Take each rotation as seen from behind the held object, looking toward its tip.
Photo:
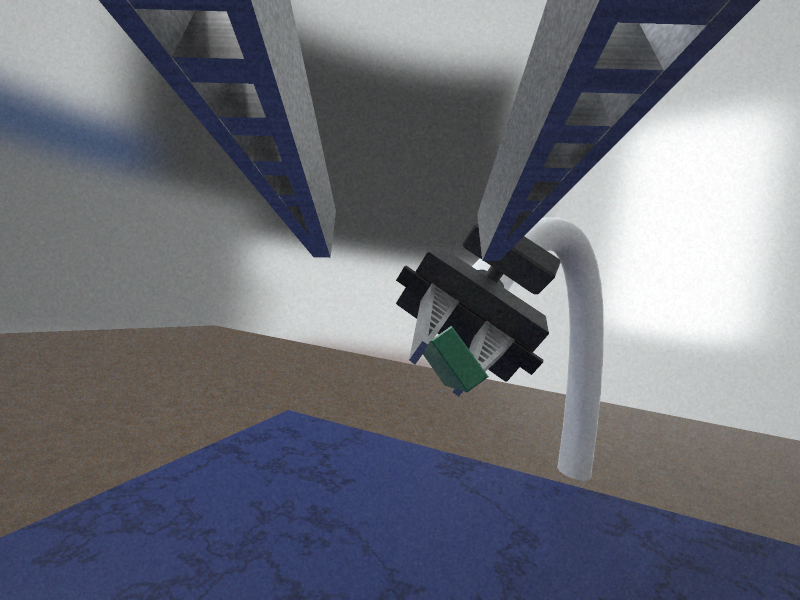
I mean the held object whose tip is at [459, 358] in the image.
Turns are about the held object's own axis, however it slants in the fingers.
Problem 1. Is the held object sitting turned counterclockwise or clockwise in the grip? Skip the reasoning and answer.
counterclockwise

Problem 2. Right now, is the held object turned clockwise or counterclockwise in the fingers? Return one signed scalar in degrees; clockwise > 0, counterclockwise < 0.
-19
